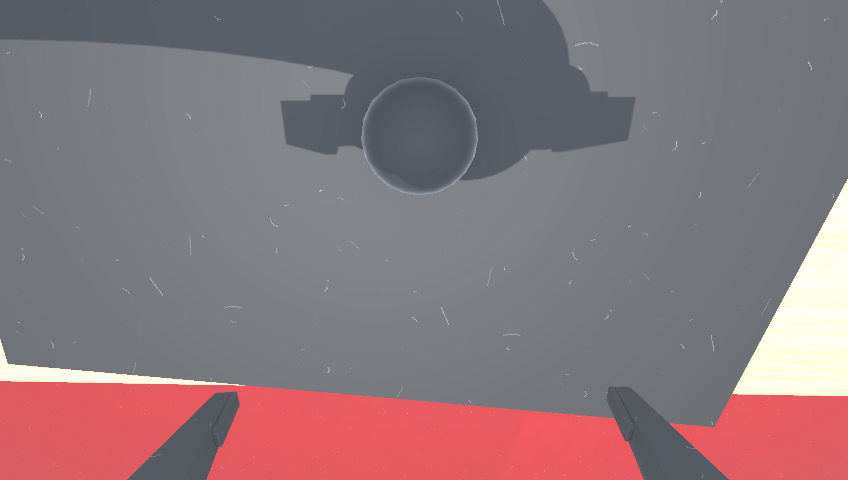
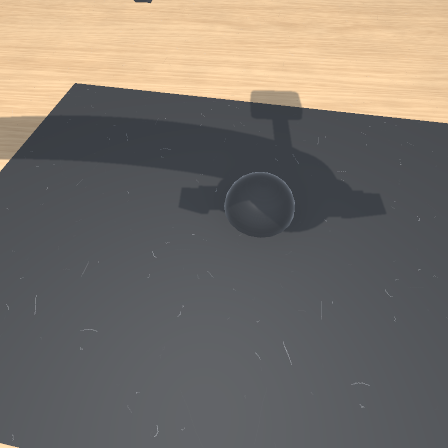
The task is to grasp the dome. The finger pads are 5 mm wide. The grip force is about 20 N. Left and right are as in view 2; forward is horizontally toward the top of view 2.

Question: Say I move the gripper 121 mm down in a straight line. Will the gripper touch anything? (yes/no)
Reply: no
